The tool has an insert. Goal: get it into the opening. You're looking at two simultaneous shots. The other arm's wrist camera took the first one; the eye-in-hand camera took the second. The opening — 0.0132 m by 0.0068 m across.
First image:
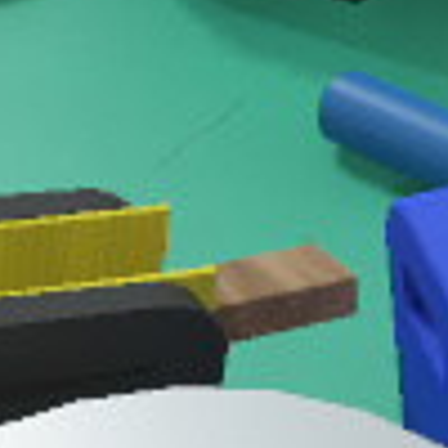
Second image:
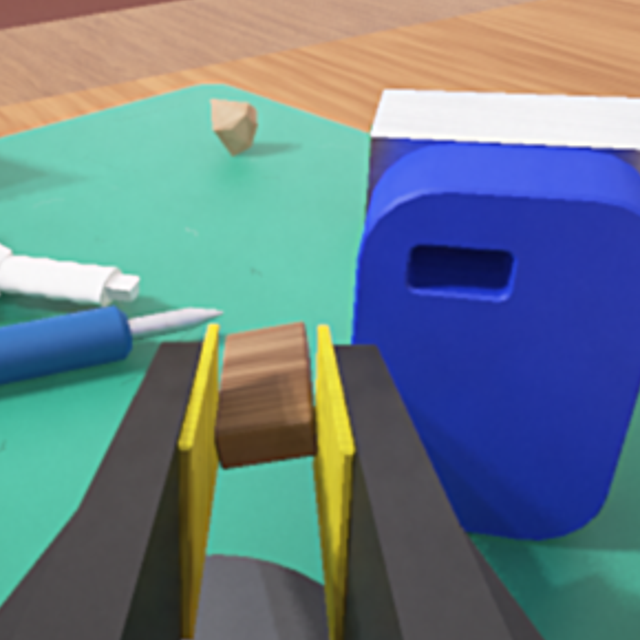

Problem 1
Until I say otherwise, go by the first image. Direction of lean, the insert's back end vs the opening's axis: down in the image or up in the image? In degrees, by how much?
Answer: 1 degree up

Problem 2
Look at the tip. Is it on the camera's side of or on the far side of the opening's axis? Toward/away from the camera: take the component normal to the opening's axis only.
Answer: far side

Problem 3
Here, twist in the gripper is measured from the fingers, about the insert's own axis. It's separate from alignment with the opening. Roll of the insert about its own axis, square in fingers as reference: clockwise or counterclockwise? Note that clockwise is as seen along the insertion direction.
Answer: counterclockwise

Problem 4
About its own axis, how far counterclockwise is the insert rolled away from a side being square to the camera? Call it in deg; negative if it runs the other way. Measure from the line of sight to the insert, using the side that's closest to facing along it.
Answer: -27

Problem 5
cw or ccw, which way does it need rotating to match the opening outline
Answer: cw

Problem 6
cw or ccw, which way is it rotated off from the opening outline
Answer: ccw

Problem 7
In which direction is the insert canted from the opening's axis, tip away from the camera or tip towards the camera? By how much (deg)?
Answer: 15 degrees away
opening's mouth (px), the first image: (422, 321)
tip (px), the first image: (337, 278)
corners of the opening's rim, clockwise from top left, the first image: (402, 260), (439, 334), (443, 383), (406, 308)
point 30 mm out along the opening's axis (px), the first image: (149, 390)
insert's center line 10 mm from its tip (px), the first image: (261, 294)
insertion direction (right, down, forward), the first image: [0.95, -0.23, 0.20]
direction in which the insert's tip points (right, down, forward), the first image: [0.87, -0.19, 0.45]
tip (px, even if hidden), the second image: (268, 343)
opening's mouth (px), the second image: (459, 272)
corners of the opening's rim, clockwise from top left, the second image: (411, 245), (515, 253), (507, 299), (406, 290)
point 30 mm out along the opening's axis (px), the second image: (452, 404)
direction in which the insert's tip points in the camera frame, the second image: [0.08, -0.41, 0.91]
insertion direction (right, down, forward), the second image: [0.26, -0.56, 0.78]
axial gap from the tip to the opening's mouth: 3.4 mm
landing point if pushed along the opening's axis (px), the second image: (272, 330)
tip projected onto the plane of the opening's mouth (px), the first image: (364, 271)
